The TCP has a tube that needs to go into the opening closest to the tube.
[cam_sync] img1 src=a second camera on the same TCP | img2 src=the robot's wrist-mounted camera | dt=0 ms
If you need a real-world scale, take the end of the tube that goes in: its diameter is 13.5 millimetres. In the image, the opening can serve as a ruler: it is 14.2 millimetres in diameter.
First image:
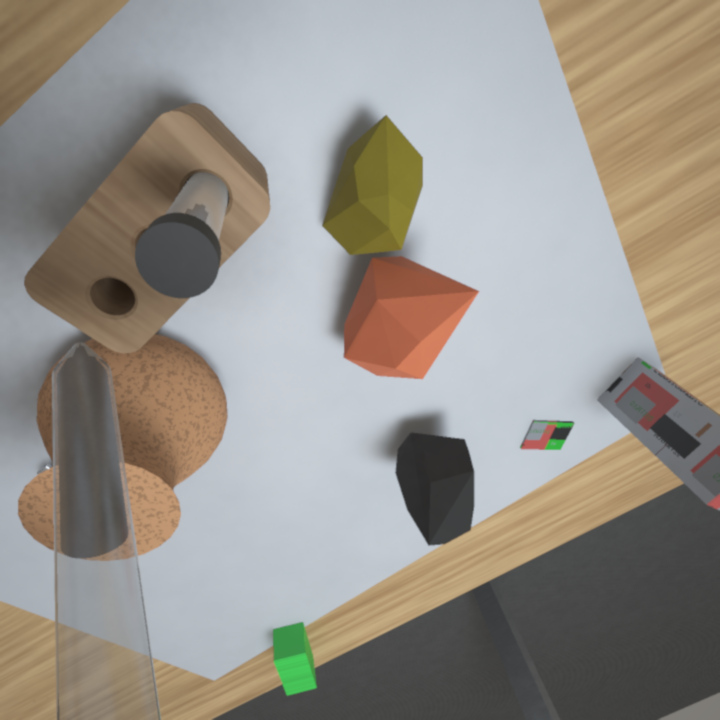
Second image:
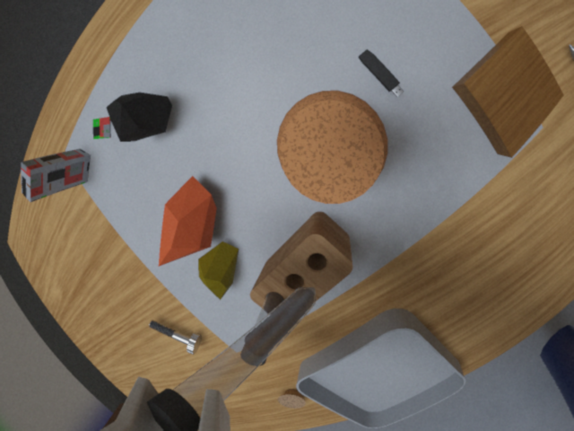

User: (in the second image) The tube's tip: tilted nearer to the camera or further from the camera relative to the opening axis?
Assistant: further
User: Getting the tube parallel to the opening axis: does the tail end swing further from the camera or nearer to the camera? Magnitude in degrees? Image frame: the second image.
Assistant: further, 8°
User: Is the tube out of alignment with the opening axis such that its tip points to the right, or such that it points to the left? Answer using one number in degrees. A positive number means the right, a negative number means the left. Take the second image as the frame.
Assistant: 18
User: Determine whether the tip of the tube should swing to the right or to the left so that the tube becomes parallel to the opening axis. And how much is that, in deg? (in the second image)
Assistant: left, 18°
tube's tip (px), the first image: (80, 347)
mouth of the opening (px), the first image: (112, 298)
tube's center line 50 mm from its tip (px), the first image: (91, 491)
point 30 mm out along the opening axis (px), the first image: (84, 340)
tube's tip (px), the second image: (312, 289)
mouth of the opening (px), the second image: (317, 262)
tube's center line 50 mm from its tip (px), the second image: (270, 331)
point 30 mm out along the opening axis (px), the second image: (313, 286)
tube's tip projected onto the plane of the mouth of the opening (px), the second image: (316, 262)
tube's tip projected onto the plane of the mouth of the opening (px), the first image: (112, 298)
